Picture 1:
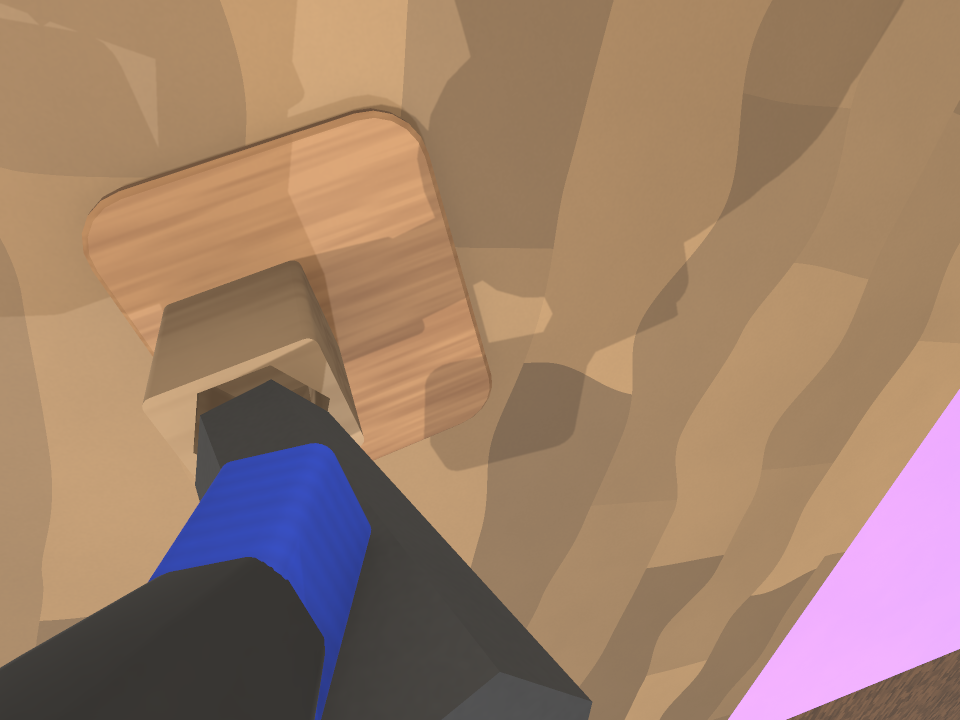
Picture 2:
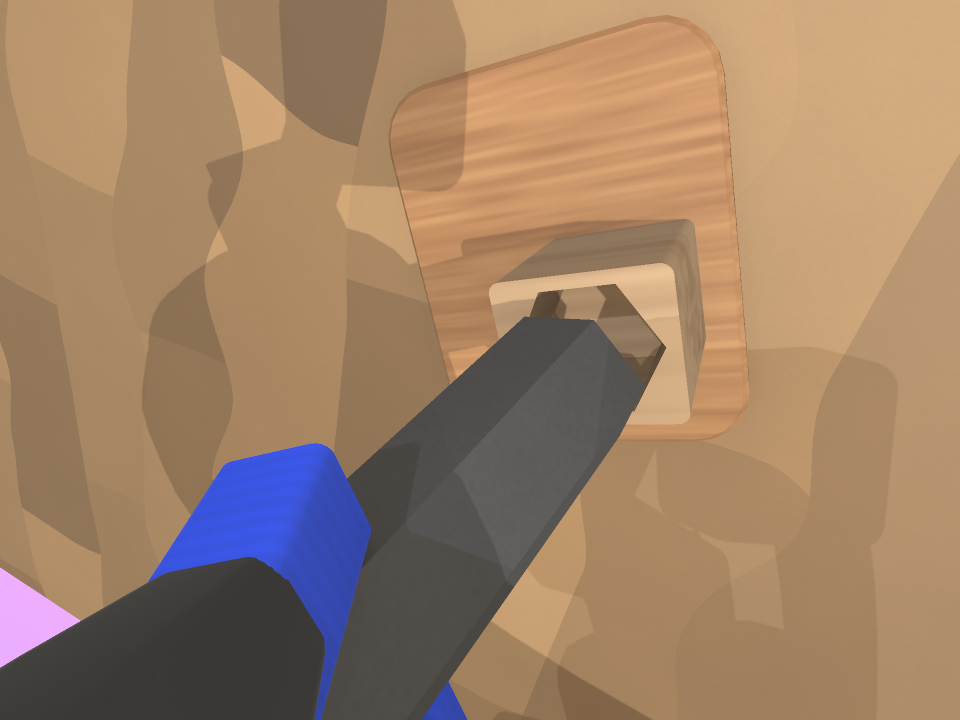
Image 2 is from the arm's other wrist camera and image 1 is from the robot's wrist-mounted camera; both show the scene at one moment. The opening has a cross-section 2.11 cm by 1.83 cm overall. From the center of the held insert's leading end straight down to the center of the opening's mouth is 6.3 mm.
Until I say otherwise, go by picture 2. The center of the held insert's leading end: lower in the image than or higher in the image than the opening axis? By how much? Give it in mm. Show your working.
Tip at (572, 376), opening at (586, 352)
Gap along the axis ≈ 6.3 mm
Pushed straight in, it lands at (584, 358)
Its miss has a component of 6.1 px down in the image
Scale that way ≈ 6.68 px/mm
Offset = 6.1 / 6.68 = 0.9 mm
So: lower, 0.9 mm

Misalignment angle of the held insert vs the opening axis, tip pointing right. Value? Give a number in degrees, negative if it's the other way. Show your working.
Tip at (572, 376)
30 mm back along its center line: (424, 546)
If it were straight, that would be at (482, 519)
The difference has a component of 68.1 px left
At about 10.33 px/mm, that's 68.1 / 10.33 = 6.6 mm
Its back end leans asin(6.6 / 30) = 13° that way, so its tip points right
So: 13

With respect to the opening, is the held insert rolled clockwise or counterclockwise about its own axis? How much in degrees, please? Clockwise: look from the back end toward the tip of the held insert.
clockwise, 1°

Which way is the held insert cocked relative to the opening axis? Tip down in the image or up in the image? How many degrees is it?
up, 12°

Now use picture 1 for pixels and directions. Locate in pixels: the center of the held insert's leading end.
(264, 446)

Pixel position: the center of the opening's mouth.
(262, 425)

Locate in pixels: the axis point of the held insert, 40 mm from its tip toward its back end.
(367, 627)

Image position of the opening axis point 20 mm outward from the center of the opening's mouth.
(268, 523)

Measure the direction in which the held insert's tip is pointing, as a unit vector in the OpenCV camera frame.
[-0.52, -0.26, 0.82]

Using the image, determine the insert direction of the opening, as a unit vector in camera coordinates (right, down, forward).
[-0.33, -0.50, 0.80]

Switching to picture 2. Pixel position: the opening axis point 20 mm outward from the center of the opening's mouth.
(542, 421)

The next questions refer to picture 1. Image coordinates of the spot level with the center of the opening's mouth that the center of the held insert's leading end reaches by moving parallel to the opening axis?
(263, 420)

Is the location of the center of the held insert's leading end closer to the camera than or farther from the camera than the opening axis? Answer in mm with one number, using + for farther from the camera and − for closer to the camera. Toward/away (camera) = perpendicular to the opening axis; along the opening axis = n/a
-0.9
